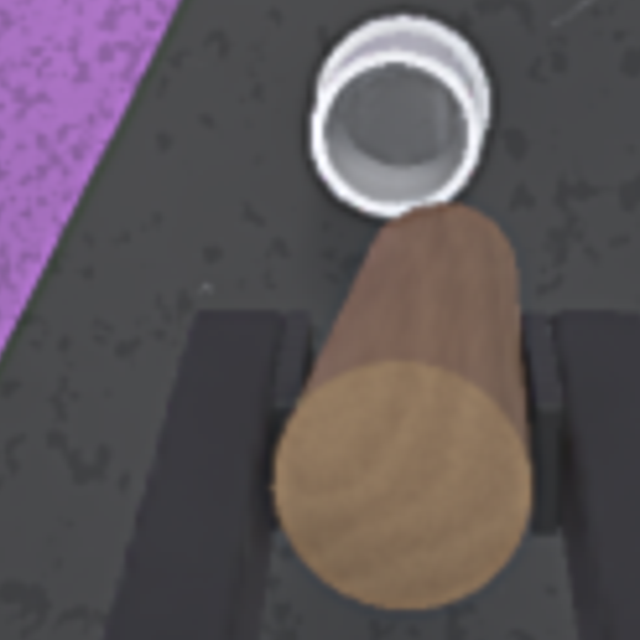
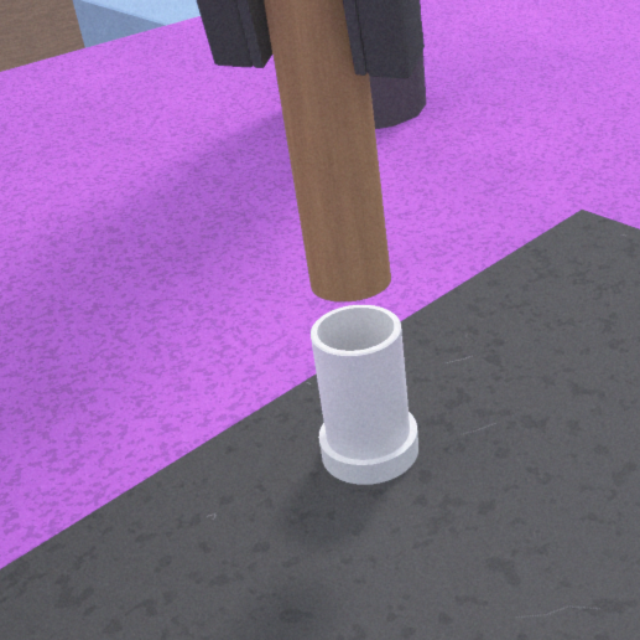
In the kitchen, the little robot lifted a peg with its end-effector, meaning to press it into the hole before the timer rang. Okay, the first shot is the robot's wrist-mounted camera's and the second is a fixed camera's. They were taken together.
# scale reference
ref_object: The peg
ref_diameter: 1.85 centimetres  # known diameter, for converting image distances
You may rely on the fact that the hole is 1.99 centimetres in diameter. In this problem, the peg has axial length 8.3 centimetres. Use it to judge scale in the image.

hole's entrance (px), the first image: (395, 134)
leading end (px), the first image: (441, 275)
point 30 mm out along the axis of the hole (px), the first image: (387, 168)
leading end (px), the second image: (351, 282)
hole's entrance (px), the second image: (355, 328)
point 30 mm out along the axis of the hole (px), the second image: (343, 224)
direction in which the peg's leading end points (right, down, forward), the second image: [0.05, 0.85, 0.53]
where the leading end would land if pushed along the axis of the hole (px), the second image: (361, 364)
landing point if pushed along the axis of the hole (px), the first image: (441, 238)
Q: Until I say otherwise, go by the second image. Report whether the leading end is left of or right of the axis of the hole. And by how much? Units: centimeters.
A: 0.02 cm right
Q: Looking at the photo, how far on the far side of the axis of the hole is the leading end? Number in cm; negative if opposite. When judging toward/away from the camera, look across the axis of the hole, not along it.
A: -1.59
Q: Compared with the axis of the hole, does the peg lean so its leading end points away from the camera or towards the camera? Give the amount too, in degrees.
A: 2.8° towards
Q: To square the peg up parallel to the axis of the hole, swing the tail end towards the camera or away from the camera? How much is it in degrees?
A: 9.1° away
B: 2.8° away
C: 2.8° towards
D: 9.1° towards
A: C
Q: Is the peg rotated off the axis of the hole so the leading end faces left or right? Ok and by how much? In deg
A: 0.8° right
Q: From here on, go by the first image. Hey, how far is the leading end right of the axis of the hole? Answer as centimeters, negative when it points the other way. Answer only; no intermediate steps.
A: +0.65
